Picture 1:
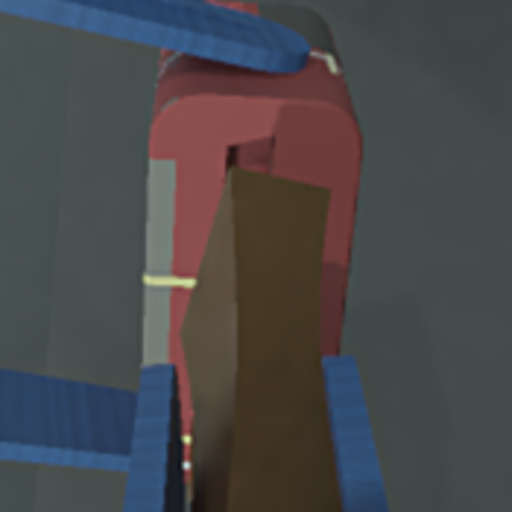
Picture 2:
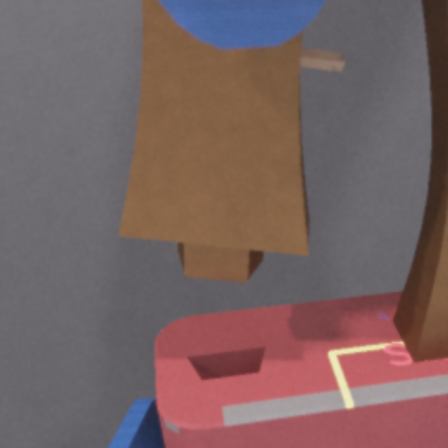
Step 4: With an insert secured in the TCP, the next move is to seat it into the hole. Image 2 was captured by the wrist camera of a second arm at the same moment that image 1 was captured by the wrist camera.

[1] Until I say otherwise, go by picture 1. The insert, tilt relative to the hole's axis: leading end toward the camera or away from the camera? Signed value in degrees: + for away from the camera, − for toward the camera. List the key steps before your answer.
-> If it were straight, the insert would be seen about 25° from end-on
It's seen about 32° from end-on
Its back end leans 32 - 25 = 7° away from the camera, so its leading end points toward the camera
So: -7
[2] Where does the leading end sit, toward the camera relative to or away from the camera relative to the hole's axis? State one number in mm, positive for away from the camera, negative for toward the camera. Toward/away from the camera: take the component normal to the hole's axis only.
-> 0.0
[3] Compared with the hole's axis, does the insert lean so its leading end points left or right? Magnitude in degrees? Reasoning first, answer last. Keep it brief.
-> Leading end at (251, 232)
30 mm back along its center line: (254, 385)
If it were straight, that would be at (259, 356)
The difference has a component of 6.4 px left
At about 9.65 px/mm, that's 6.4 / 9.65 = 0.7 mm
Its back end leans asin(0.7 / 30) = 1° that way, so its leading end points right
So: Right, 1°
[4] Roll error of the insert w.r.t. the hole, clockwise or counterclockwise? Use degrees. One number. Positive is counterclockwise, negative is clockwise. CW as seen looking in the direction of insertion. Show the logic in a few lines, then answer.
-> Across its leading end, its midline runs from (228, 227) to (274, 237)
Matched to the hole, that would run from (228, 231) to (275, 233)
So it's rolled about 11° clockwise
So: -11
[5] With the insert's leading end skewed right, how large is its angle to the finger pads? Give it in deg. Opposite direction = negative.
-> 1
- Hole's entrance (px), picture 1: (248, 177)
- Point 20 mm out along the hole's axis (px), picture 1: (252, 240)
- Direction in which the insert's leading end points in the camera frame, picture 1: [0.00, -0.56, 0.83]
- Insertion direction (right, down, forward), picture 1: [-0.02, -0.46, 0.89]
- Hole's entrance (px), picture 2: (228, 363)
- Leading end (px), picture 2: (218, 269)
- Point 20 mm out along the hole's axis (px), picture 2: (216, 254)
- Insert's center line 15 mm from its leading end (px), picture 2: (221, 171)
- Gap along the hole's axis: 17.6 mm
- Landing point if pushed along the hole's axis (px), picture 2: (228, 363)
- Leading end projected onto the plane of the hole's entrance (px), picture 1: (248, 177)
